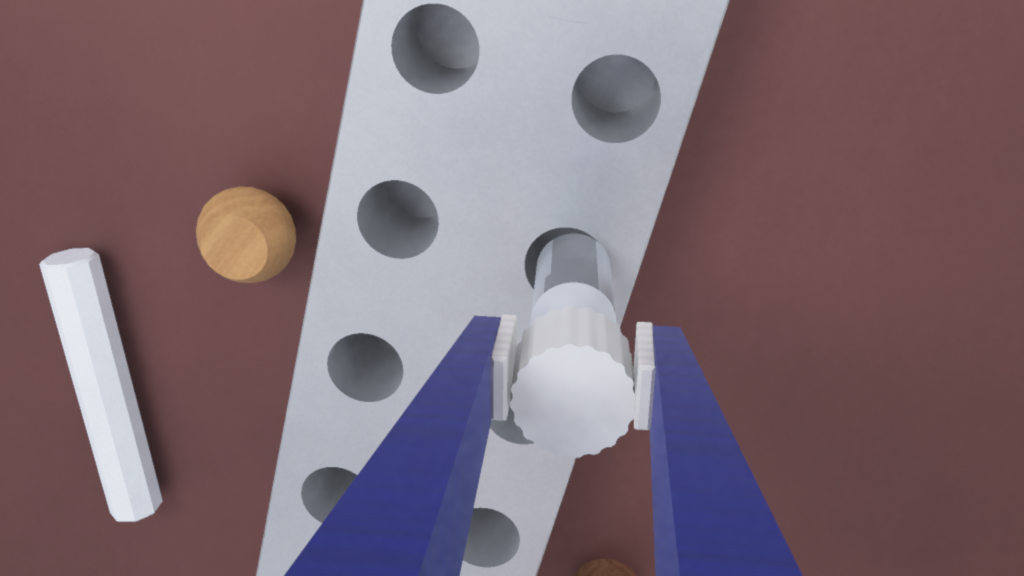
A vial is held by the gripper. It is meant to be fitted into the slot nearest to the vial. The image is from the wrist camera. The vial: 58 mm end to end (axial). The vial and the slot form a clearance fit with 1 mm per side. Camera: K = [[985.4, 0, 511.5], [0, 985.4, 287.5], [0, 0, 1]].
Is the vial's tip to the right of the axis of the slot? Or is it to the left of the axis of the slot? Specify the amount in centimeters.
Right, 0.16 cm
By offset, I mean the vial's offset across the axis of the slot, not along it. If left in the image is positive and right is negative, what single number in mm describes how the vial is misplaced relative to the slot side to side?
-1.6 mm
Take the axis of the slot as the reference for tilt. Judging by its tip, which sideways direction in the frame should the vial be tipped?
Right
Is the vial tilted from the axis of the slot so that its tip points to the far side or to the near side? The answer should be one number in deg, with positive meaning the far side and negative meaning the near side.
3
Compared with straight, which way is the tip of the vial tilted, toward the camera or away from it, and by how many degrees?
Away from the camera, 3°
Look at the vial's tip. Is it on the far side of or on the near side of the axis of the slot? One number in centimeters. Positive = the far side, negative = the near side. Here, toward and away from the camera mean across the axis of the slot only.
-0.03
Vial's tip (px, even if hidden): [573, 267]
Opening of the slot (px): [565, 266]
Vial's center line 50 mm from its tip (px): [573, 376]
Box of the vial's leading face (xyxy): [540, 235, 606, 297]
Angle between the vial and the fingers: 3°
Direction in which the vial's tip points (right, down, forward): [0.06, -0.35, 0.93]
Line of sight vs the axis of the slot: 22°
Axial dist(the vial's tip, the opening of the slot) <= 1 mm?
Yes
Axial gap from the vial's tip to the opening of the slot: 0.05 cm
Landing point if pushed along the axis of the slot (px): [573, 266]
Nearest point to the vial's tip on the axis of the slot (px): [565, 267]
